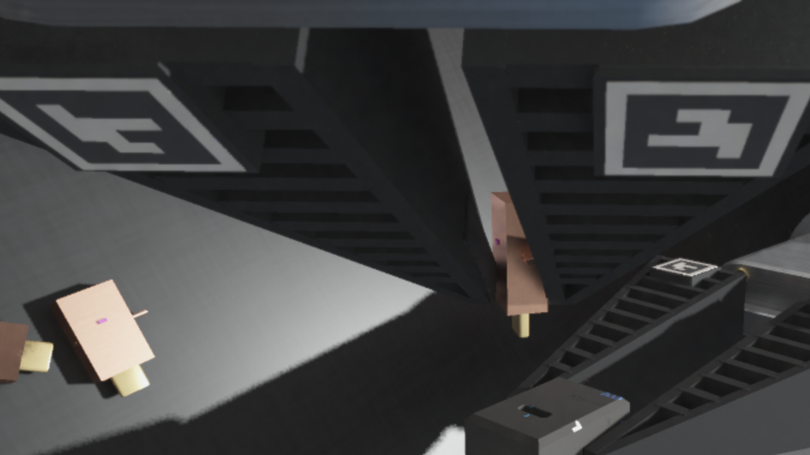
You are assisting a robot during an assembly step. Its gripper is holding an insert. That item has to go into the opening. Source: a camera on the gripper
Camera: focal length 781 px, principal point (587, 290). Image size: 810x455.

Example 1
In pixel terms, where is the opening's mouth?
(534, 411)
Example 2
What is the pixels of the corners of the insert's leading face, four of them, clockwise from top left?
(511, 326), (520, 325), (529, 336), (519, 337)
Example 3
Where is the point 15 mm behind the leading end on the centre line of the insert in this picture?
(519, 260)
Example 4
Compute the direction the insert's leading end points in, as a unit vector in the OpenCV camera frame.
[-0.01, 0.96, 0.28]
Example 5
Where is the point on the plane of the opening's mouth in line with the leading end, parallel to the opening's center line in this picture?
(520, 417)
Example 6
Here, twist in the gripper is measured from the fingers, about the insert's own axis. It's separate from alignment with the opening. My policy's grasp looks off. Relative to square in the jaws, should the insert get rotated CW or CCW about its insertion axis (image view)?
CW
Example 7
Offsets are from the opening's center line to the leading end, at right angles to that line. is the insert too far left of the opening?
yes
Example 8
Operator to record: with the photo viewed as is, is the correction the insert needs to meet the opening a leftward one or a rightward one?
Rightward
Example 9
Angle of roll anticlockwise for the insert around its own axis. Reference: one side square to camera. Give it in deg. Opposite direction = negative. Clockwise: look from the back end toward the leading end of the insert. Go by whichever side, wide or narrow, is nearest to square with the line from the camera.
13.7
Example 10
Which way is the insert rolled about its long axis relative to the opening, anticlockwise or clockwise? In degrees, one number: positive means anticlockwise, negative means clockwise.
-32.9
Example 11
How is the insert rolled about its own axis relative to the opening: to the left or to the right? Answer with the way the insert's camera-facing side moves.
Left
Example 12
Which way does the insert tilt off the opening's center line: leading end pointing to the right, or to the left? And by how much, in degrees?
1.1 degrees right
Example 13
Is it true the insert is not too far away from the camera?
Yes
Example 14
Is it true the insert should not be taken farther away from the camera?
No
